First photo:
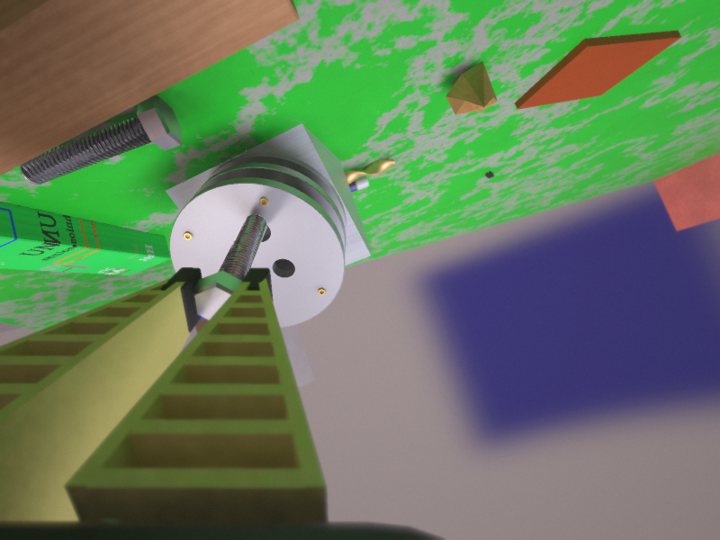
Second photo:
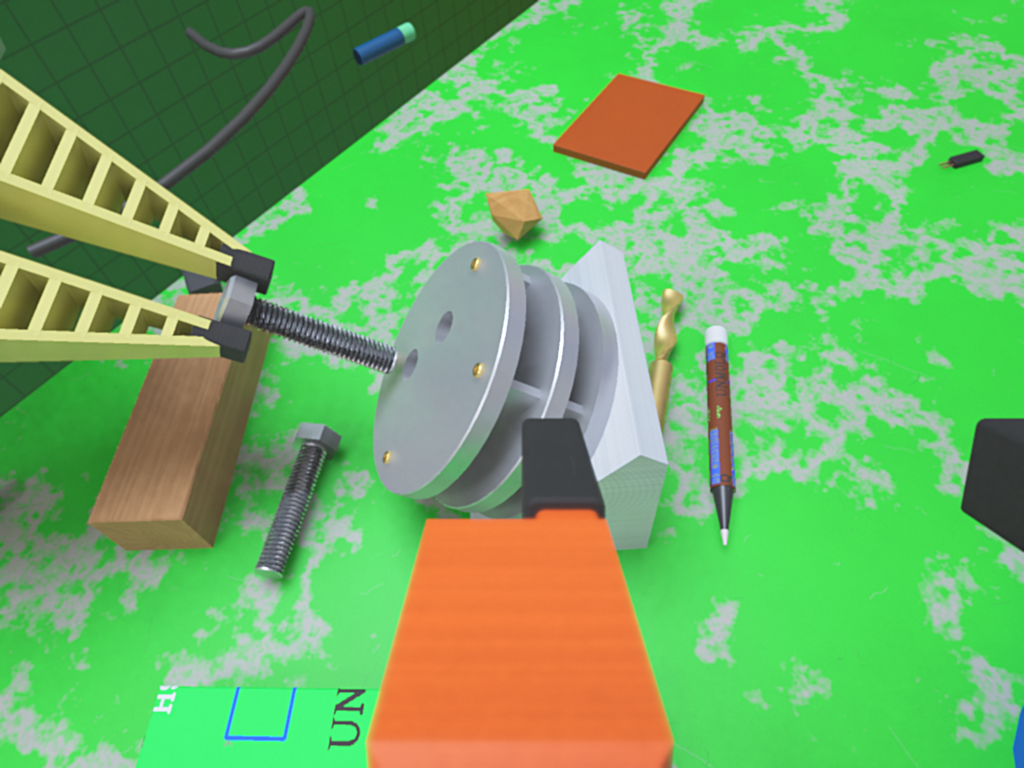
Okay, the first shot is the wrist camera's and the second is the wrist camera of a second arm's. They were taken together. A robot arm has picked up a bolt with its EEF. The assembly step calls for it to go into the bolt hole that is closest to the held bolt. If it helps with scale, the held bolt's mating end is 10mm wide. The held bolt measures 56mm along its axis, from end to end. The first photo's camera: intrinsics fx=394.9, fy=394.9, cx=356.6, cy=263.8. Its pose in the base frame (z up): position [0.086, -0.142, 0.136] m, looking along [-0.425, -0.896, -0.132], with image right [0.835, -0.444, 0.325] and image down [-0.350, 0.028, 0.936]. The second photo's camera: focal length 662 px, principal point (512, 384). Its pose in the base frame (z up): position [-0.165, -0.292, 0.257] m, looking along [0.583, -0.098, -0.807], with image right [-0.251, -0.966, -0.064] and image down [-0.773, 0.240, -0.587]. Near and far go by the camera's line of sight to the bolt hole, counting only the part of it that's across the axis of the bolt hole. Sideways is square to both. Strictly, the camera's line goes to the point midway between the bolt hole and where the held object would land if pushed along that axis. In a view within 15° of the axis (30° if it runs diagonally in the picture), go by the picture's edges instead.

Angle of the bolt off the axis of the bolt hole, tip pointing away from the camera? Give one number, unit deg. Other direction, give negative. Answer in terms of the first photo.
0

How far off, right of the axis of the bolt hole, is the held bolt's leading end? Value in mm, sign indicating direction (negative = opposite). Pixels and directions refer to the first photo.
-2

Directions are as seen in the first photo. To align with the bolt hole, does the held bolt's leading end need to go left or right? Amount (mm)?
2 mm right

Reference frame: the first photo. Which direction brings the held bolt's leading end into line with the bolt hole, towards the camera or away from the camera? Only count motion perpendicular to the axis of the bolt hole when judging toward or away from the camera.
away
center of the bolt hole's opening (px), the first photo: (258, 231)
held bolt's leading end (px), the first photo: (255, 223)
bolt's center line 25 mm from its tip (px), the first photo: (241, 254)
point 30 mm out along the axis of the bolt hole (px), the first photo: (242, 269)
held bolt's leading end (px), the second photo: (391, 361)
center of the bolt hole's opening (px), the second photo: (410, 364)
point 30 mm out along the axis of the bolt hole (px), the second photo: (324, 333)
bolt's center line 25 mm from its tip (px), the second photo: (321, 336)
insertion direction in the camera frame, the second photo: [0.82, 0.31, 0.49]
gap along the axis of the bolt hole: 4 mm
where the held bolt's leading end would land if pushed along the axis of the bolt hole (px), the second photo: (403, 365)
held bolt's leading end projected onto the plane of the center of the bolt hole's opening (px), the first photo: (258, 219)
